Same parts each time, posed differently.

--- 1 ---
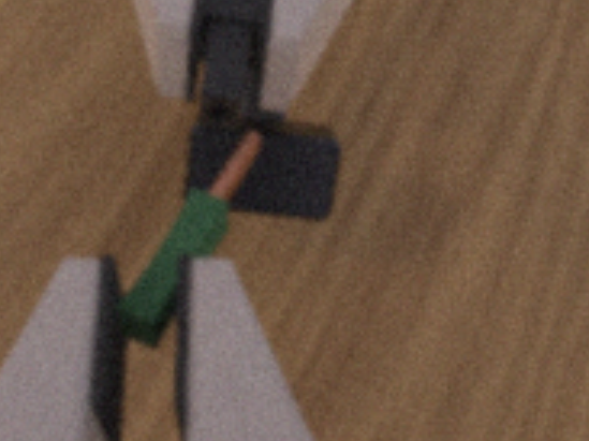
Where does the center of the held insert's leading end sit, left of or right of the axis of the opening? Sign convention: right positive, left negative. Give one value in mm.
5.4

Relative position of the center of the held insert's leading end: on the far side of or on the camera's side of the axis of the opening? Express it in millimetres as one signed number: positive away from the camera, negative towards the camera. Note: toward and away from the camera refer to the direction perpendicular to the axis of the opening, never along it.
0.1

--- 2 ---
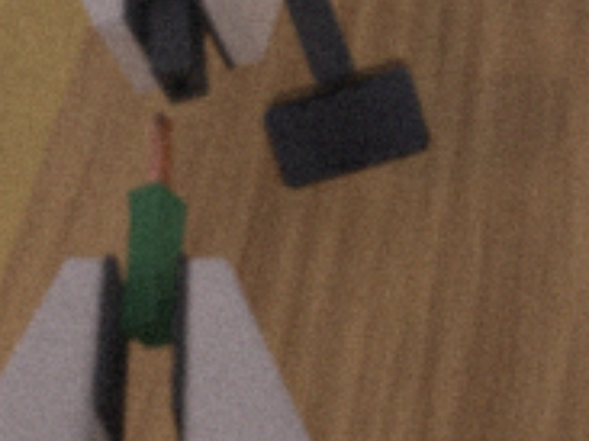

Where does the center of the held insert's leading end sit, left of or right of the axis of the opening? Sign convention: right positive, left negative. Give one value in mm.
-2.8

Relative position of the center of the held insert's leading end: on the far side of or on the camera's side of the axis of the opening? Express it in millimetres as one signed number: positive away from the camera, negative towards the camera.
4.3
